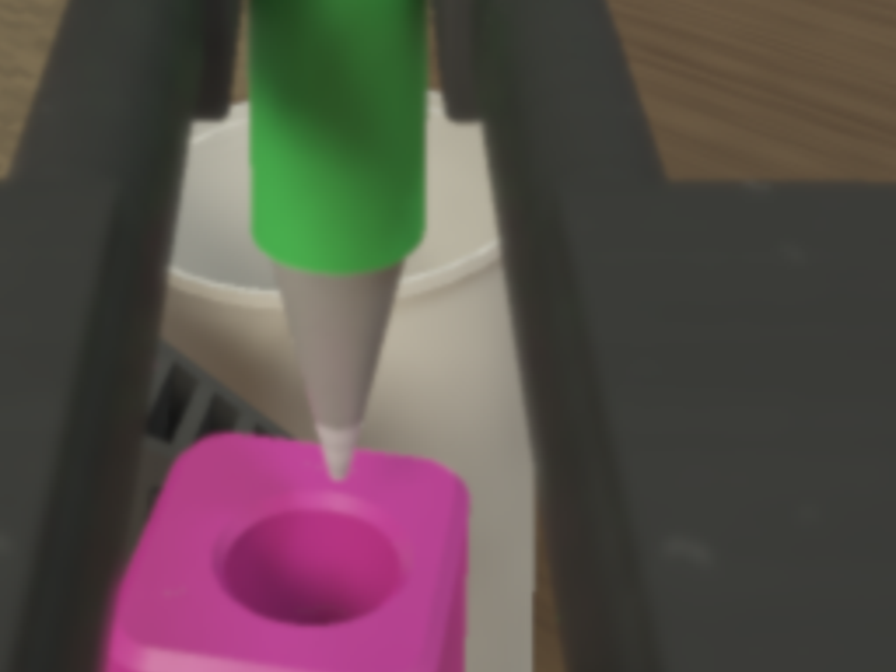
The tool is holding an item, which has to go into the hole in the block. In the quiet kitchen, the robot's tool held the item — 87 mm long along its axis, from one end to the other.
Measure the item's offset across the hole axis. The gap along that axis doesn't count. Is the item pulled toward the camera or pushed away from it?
pushed

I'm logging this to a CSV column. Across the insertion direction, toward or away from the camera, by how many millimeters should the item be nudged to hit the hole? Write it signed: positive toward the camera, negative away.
4

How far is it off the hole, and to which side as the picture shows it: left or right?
2 mm to the right

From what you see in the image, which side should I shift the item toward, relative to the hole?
The left

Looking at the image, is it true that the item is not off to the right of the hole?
No
